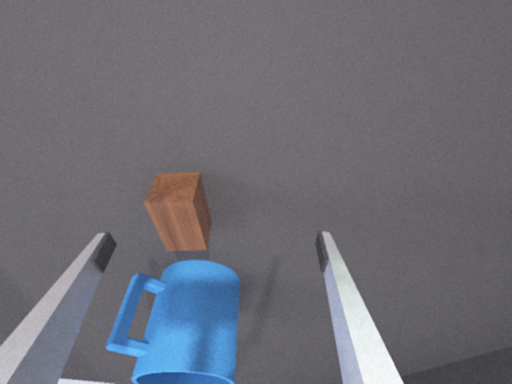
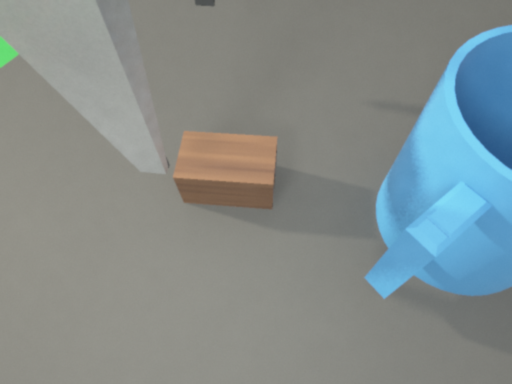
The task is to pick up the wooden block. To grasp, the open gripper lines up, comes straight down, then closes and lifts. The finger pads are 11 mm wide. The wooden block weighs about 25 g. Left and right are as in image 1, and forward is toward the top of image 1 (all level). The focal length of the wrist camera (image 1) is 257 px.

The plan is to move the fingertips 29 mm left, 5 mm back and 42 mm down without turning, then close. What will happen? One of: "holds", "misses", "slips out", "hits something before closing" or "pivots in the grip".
holds

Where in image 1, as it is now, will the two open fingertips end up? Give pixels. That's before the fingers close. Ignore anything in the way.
(99, 191) and (261, 190)
